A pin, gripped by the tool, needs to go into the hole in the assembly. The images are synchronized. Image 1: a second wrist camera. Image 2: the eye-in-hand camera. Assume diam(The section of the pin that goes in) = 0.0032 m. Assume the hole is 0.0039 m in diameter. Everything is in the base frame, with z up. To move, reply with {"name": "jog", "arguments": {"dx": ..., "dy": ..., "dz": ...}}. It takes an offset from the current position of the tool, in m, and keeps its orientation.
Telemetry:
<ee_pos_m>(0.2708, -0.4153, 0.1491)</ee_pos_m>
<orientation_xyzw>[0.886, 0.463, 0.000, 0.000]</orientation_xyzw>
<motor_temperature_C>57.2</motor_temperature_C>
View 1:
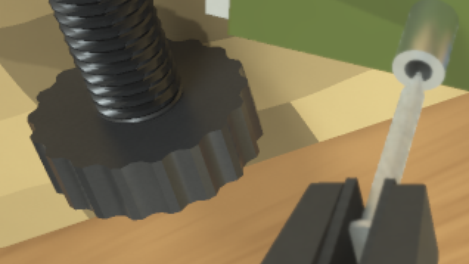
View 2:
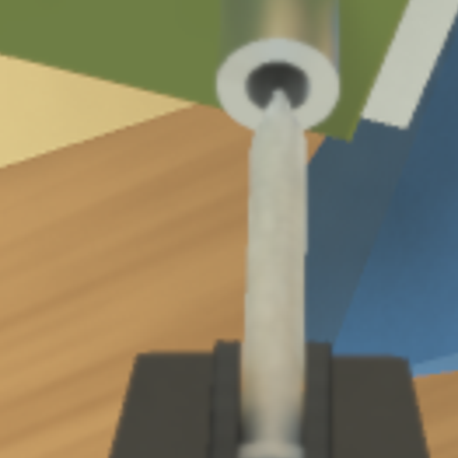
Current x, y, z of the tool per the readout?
(0.2708, -0.4153, 0.1491)
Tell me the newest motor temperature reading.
57.2 C
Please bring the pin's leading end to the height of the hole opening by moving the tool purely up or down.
{"name": "jog", "arguments": {"dx": 0.0000, "dy": 0.0000, "dz": -0.0002}}
